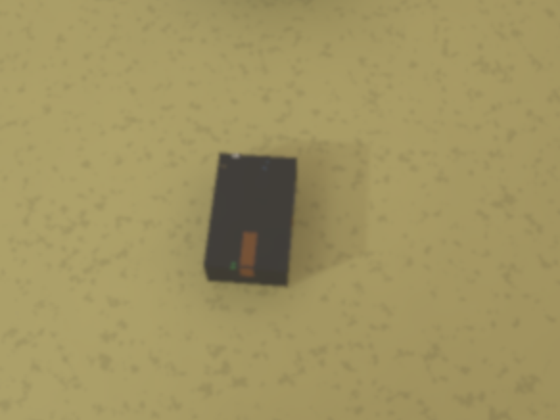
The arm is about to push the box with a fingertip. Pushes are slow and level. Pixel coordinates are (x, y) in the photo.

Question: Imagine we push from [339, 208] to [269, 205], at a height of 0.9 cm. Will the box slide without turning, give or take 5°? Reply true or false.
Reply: false
